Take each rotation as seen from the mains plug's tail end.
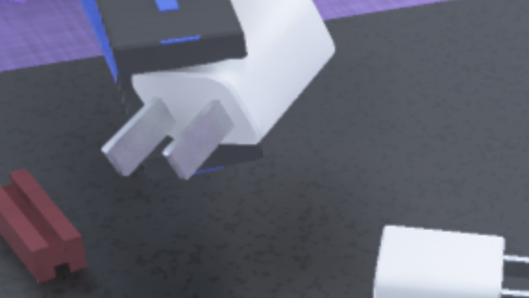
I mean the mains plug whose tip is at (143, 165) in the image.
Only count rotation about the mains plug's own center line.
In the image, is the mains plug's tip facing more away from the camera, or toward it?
Toward
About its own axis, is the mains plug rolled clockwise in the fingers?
Yes
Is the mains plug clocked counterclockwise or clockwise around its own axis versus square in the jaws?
Clockwise
